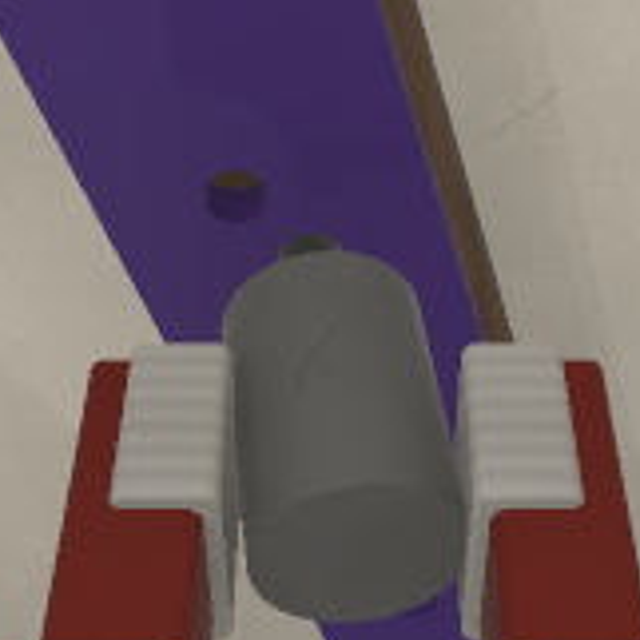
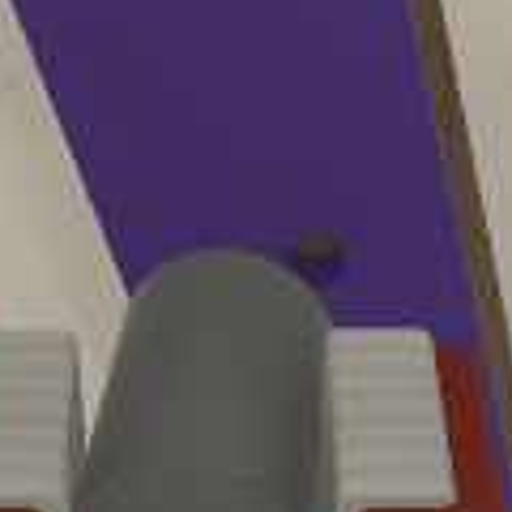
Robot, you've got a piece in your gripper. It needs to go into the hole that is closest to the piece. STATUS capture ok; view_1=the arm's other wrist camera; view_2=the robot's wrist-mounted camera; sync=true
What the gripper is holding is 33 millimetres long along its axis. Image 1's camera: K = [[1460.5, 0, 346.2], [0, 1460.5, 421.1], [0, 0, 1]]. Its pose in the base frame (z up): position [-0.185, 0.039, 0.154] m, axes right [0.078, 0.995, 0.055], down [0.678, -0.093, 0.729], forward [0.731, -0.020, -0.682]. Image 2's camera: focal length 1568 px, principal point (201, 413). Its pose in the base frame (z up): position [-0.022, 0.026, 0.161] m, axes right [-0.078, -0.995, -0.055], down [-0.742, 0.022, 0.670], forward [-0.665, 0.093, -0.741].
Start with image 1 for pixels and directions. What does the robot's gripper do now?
Swing the piece's back end 4 degrees to the left, pivoting on its tip. Shift the piece 6.3 mm to the left and 2.4 mm nearer to the camera. Then guide it straight in.
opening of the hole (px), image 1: (235, 197)
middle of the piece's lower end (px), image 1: (309, 256)
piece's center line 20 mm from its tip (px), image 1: (338, 425)
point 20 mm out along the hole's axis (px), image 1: (236, 354)
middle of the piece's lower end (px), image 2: (240, 273)
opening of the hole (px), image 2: (314, 260)
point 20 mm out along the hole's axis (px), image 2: (314, 416)
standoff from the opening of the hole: 5.5 mm
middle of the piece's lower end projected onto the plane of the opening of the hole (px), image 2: (242, 234)
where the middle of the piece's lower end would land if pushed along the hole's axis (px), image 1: (307, 217)
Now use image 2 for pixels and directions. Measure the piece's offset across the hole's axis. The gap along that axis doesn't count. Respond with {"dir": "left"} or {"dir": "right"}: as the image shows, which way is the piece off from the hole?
{"dir": "left"}
